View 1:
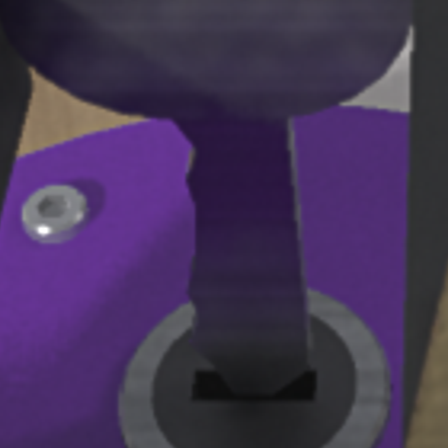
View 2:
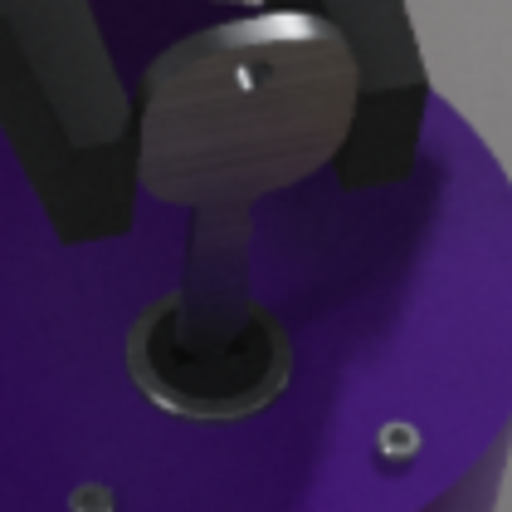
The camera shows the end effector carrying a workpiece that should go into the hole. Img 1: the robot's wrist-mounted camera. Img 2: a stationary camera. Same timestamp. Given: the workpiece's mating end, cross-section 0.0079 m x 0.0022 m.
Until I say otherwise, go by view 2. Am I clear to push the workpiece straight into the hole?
Yes. It's lined up and straight, so guide it straight in.
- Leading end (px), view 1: (254, 382)
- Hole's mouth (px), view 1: (254, 385)
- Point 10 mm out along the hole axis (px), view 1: (242, 290)
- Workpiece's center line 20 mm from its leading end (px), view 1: (230, 181)
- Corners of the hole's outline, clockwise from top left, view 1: (194, 369), (317, 369), (315, 401), (190, 402)
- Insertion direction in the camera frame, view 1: [0.01, 0.77, 0.64]
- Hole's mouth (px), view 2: (209, 350)
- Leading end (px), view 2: (209, 350)
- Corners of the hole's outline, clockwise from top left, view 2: (169, 348), (241, 333), (249, 352), (176, 366)
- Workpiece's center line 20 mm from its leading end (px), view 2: (226, 230)
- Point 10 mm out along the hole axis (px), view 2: (217, 291)
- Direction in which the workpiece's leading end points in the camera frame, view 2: [0.02, 0.58, 0.82]
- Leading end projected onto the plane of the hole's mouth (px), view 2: (209, 351)
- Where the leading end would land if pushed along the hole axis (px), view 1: (254, 383)
